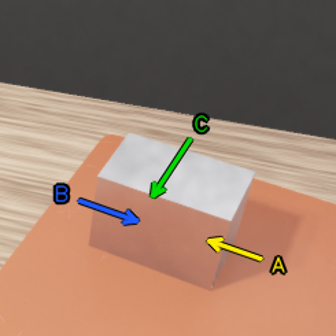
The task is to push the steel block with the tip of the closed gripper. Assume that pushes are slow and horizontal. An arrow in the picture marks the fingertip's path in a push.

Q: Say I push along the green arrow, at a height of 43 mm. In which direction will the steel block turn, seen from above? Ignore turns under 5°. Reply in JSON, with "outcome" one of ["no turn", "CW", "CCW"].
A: {"outcome": "CCW"}
